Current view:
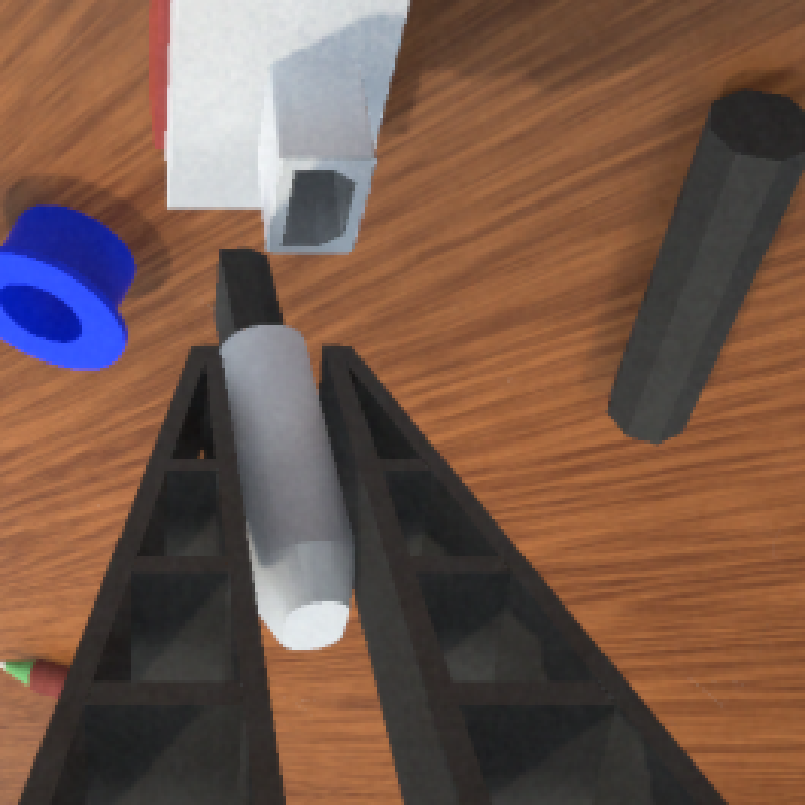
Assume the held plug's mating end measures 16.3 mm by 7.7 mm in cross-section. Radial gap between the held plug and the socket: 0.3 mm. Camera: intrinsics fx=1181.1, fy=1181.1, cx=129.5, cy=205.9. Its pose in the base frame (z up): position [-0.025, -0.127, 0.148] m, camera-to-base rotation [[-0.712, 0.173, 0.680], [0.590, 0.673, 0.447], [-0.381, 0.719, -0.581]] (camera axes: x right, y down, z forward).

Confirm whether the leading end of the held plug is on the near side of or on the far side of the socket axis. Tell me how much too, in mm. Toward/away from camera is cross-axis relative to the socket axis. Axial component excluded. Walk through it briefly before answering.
Leading end at (240, 281), socket at (318, 209)
Gap along the axis ≈ 1.9 mm
Pushed straight in, it lands at (239, 271)
Its miss has a component of 54.7 px to the far side
Scale that way ≈ 3.97 px/mm
Offset = 54.7 / 3.97 = 13.8 mm
Answer: 13.8 mm to the far side
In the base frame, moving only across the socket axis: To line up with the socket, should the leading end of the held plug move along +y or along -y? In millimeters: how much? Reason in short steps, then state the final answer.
Move right ≈ 12.7 mm, along [-0.80, 0.46, -0.38]
Move to the far side ≈ -13.8 mm, along [0.52, 0.85, -0.06]
y: 12.7 × 0.46 + -13.8 × 0.85 = -5.9 mm
Answer: 5.9 mm -y
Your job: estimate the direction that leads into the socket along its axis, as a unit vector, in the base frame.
[0.29, -0.24, -0.92]
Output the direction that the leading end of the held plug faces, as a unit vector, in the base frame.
[0.41, -0.24, -0.88]
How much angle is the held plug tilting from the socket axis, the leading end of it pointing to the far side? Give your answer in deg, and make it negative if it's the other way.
4
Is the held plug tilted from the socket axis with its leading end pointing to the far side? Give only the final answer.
yes
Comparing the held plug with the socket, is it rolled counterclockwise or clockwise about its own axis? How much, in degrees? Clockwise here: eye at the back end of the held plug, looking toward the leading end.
0°
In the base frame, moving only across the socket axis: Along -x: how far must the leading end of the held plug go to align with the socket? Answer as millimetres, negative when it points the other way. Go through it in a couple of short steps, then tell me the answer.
Move right ≈ 12.7 mm, along [-0.80, 0.46, -0.38]
Move to the far side ≈ -13.8 mm, along [0.52, 0.85, -0.06]
x: 12.7 × -0.8 + -13.8 × 0.52 = -17.3 mm
Answer: 17.3
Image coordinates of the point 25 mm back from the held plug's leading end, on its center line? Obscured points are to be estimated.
(269, 416)
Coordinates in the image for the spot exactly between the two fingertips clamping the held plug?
(269, 388)
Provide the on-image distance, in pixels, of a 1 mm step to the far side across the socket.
4.2
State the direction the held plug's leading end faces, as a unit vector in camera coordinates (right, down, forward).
[-0.10, -0.72, 0.69]
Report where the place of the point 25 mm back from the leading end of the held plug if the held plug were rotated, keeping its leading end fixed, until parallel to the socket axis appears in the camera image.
(250, 425)
